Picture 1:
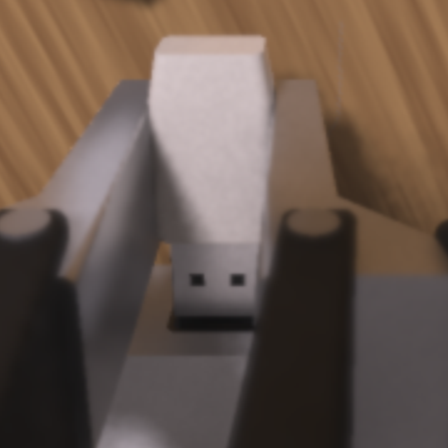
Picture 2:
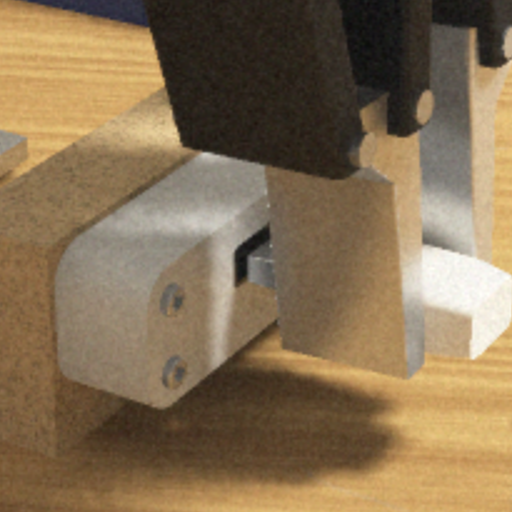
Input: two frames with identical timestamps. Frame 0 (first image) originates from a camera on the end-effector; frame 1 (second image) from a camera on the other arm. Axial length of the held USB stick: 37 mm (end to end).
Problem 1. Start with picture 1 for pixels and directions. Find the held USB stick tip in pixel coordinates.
[220, 308]

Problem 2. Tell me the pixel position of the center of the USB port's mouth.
[222, 317]

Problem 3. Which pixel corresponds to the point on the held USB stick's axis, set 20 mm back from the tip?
[215, 171]

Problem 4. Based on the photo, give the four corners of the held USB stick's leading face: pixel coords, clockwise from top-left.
[178, 299], [266, 299], [264, 317], [173, 318]

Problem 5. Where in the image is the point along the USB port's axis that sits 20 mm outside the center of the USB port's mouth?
[218, 181]

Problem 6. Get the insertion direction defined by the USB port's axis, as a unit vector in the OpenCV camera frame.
[0.00, 0.96, 0.28]

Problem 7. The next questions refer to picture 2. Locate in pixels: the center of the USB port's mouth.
[259, 250]

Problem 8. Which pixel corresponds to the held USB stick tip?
[268, 251]

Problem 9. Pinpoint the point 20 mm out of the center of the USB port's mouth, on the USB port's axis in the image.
[378, 285]

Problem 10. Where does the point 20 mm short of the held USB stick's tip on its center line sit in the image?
[388, 286]

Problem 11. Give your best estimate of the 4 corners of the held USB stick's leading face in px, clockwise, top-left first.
[246, 255], [290, 221], [289, 248], [246, 282]

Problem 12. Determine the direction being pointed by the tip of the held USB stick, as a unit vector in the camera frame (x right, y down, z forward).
[-0.90, -0.25, 0.36]

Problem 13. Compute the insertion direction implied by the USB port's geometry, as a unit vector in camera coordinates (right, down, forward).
[-0.90, -0.24, 0.36]

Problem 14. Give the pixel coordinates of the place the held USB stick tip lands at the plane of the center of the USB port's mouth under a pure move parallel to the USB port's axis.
[260, 249]

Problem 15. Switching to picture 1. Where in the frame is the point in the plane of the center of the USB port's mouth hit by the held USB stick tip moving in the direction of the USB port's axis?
[220, 318]

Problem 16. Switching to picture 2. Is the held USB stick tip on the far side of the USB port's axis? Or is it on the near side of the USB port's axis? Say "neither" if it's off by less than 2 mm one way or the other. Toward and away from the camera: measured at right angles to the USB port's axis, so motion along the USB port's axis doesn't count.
neither

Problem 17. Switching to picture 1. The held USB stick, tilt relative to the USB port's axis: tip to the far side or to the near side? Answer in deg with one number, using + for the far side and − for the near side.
0

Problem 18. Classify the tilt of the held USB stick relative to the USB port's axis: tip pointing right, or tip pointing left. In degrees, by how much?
0°
